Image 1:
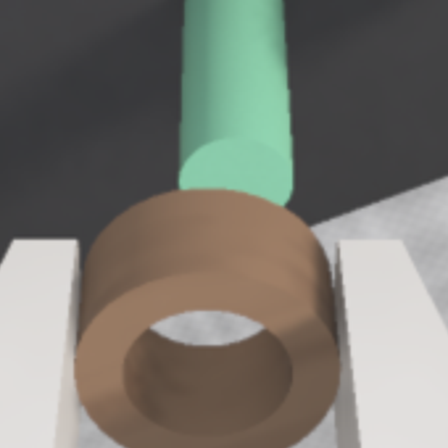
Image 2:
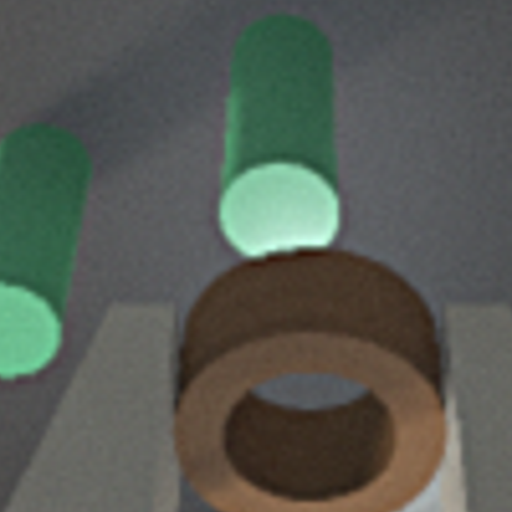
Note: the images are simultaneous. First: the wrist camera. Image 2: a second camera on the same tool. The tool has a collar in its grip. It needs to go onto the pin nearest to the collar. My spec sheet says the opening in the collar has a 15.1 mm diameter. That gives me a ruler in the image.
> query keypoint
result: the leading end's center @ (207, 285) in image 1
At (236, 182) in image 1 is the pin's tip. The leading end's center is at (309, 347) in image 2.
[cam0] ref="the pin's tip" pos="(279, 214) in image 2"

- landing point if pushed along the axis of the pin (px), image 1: (208, 163)
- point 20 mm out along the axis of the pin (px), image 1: (238, 316)
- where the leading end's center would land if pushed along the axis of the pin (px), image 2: (309, 235)
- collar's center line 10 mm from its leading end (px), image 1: (207, 358)
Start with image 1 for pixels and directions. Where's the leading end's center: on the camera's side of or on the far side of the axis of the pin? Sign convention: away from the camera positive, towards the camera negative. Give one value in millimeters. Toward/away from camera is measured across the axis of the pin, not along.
-3
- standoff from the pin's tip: 18 mm
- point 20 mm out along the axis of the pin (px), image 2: (277, 335)
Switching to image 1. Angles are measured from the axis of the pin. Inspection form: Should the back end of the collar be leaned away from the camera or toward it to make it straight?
The back end should be leaned 3° away from the camera.
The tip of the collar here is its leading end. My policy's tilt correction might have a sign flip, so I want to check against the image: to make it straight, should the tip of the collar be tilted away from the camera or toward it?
The tip should be tilted toward the camera.
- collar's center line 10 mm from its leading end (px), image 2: (309, 421)
